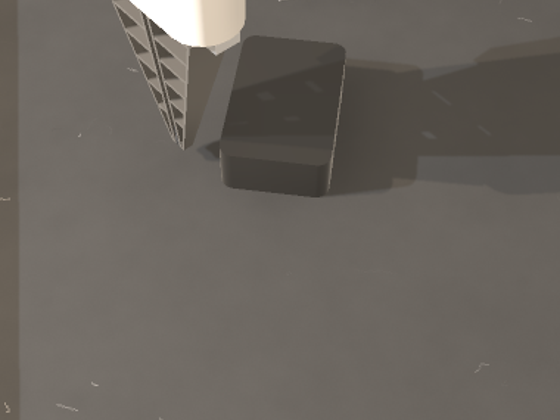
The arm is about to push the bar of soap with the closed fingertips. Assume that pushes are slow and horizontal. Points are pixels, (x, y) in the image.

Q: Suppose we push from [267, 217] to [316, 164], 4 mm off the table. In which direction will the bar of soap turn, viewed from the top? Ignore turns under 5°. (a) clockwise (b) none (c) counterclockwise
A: c
